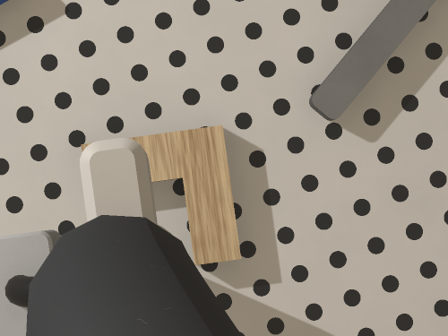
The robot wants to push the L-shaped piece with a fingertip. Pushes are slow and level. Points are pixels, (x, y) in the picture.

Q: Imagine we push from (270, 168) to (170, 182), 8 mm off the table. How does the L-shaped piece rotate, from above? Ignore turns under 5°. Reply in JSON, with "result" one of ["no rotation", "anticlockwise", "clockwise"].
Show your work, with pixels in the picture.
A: In the picture, it goes mostly left.
The center of mass is at (176, 181).
The push's line passes through the center of mass.
Pushing left, through the center of mass, slides it with almost no turn.
Answer: {"result": "no rotation"}
